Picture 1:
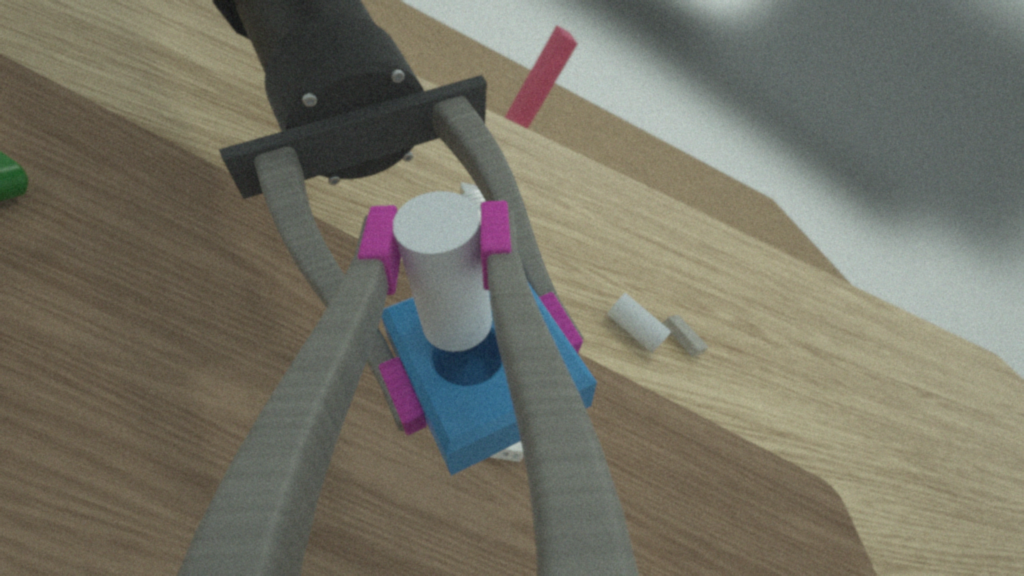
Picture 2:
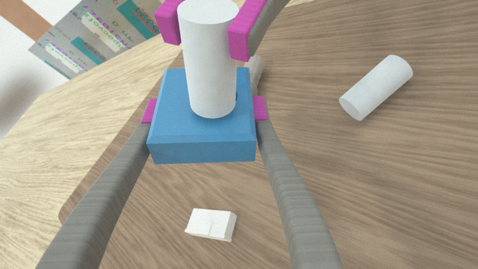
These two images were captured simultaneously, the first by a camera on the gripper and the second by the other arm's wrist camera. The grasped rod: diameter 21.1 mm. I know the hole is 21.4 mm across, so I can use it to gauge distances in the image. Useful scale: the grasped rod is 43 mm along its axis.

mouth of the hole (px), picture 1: [467, 352]
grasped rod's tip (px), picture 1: [457, 321]
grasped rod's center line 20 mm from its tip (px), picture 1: [448, 280]
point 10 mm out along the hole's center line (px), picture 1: [465, 334]
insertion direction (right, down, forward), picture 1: [0.00, 0.62, 0.79]
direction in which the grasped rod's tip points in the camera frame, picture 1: [0.04, 0.61, 0.79]
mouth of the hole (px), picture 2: [216, 94]
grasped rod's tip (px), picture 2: [212, 102]
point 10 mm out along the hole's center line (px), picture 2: [214, 77]
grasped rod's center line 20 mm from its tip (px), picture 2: [211, 66]
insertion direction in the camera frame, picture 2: [0.00, 0.66, 0.75]
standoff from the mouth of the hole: 3.3 mm
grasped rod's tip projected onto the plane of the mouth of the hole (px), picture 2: [213, 107]
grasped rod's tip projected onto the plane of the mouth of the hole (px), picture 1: [458, 327]
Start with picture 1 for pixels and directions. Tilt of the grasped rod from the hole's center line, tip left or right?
right
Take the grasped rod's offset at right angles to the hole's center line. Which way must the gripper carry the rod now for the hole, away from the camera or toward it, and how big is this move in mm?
Toward the camera, 9.5 mm.
